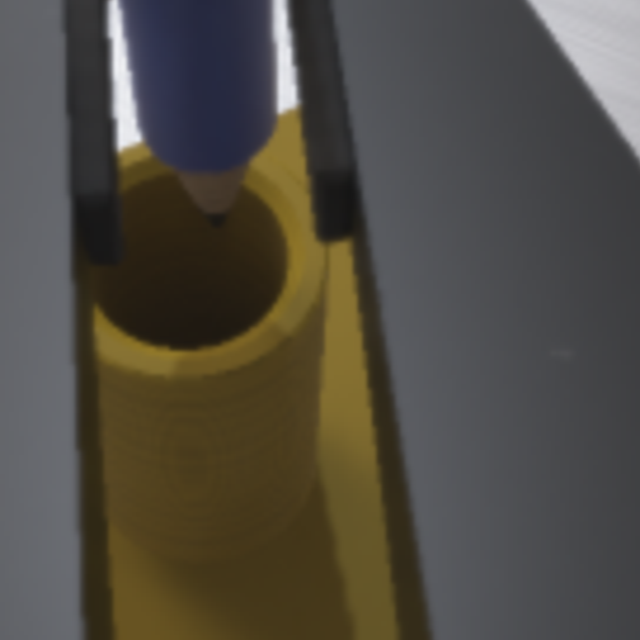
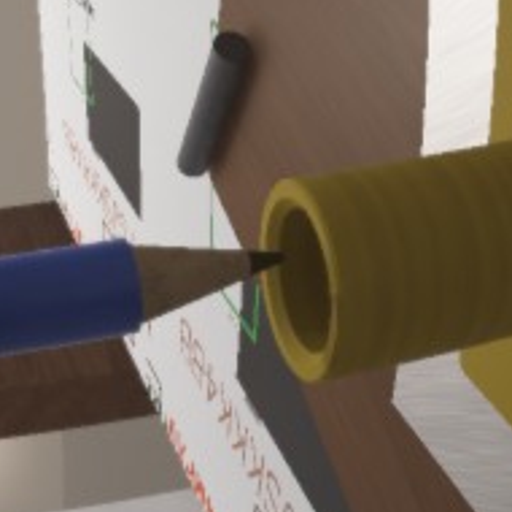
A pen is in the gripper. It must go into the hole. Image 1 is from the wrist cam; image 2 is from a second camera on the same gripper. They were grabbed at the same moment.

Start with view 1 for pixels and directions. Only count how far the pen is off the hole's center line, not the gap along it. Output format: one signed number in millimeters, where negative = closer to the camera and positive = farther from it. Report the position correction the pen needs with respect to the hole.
-1.9

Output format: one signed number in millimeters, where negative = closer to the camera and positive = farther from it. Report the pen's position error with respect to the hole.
1.9
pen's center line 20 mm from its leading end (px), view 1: [206, 101]
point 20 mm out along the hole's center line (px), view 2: [131, 311]
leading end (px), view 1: [217, 222]
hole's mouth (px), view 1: [185, 252]
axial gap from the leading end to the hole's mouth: 1.5 mm
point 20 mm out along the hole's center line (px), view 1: [176, 133]
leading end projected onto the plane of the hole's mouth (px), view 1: [217, 230]
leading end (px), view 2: [283, 256]
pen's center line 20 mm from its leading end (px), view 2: [116, 287]
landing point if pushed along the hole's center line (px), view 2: [295, 254]
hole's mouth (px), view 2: [295, 282]
